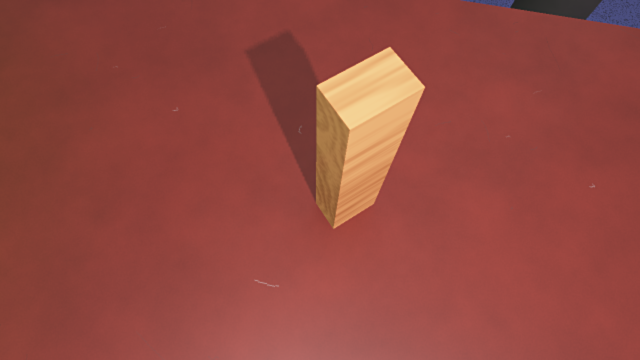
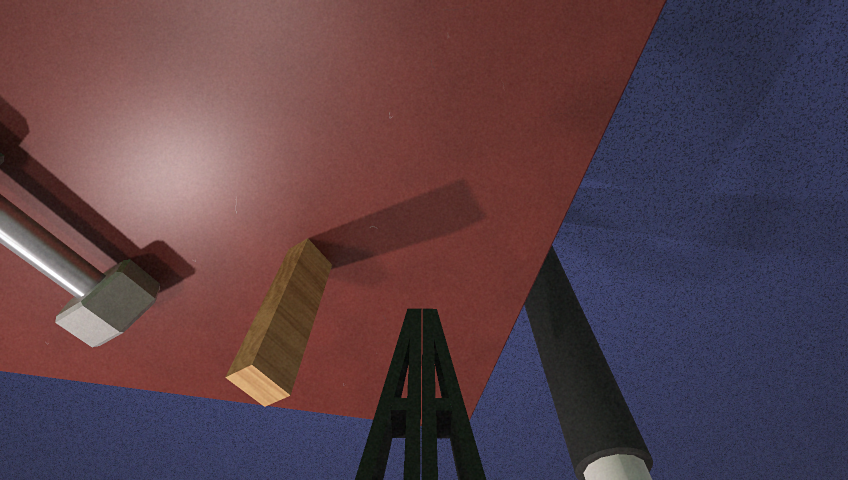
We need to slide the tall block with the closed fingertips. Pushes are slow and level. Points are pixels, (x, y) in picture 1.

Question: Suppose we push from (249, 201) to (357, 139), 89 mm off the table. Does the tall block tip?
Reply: Yes
